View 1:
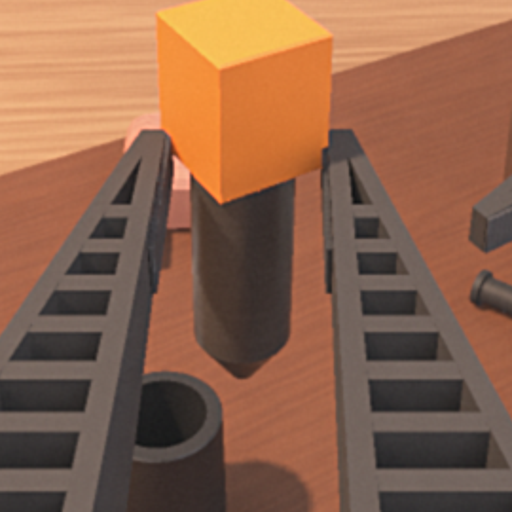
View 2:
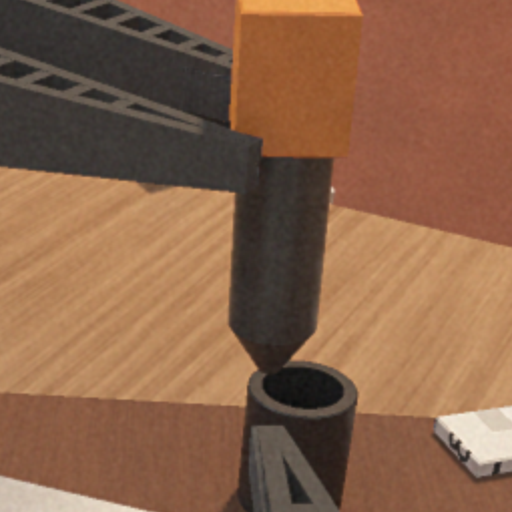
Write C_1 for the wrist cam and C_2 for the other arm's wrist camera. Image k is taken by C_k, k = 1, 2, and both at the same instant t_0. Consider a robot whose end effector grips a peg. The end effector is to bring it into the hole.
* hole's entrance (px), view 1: [160, 413]
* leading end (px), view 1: [242, 371]
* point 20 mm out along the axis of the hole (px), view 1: [155, 342]
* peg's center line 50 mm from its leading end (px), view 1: [242, 174]
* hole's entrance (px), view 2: [302, 387]
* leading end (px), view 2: [268, 368]
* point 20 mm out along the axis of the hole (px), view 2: [312, 313]
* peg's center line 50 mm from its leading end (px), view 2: [285, 156]
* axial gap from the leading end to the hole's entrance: 13 mm
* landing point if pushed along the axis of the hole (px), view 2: [263, 417]
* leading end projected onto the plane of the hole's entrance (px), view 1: [243, 416]

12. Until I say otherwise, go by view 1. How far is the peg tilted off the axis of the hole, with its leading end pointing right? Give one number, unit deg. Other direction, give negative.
-1

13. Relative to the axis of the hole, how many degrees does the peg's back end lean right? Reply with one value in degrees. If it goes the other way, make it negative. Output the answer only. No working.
1

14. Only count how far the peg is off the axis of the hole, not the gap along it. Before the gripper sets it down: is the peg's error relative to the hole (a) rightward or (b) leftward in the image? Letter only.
a

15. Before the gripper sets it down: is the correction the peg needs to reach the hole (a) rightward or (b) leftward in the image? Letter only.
b

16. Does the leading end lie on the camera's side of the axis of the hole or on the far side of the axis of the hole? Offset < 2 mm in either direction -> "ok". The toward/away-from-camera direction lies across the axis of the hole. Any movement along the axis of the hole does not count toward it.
camera's side

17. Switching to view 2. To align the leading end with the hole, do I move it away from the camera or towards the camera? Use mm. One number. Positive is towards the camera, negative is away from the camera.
-16

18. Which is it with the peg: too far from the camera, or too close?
Too close to the camera, 16 mm.
